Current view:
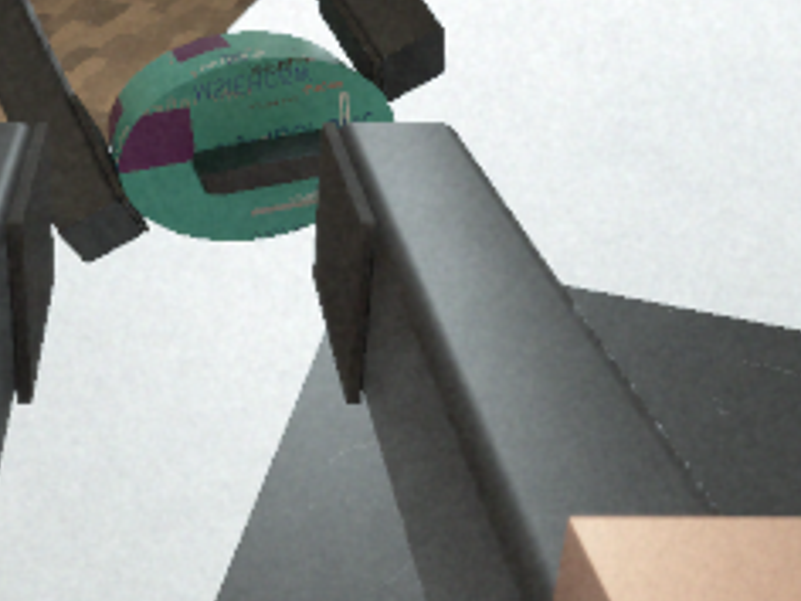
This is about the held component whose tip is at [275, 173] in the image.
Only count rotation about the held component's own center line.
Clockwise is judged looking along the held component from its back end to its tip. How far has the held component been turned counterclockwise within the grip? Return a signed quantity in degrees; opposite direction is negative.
19.0
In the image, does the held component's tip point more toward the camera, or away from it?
toward
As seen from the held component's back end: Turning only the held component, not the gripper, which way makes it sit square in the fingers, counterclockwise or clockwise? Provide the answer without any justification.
clockwise
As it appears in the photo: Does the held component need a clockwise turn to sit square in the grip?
no
